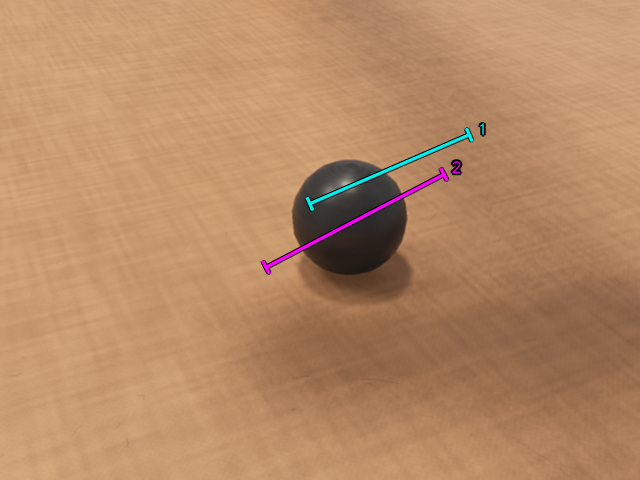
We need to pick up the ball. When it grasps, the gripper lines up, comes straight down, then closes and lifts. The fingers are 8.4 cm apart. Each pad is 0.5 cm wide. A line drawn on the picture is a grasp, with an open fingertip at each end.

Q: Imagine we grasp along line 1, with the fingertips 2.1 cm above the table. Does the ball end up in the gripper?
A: No
